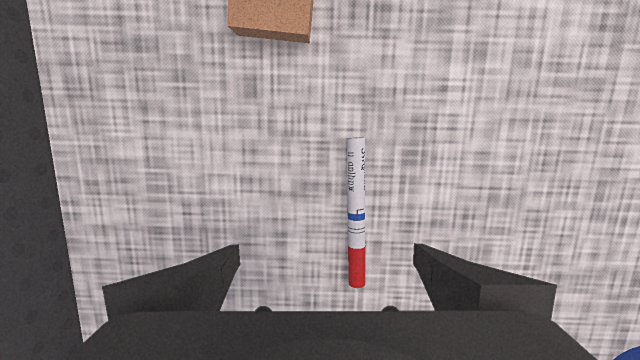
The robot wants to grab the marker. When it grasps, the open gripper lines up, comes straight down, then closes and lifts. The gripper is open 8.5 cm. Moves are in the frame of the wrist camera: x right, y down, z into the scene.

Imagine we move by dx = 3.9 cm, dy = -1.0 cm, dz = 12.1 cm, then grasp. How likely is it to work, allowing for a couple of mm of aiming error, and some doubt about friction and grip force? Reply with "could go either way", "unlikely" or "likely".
could go either way

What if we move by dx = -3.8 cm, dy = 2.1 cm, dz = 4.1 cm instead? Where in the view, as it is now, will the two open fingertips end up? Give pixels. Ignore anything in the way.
(197, 270) and (331, 269)

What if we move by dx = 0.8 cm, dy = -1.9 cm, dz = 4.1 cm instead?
(270, 207) and (405, 206)
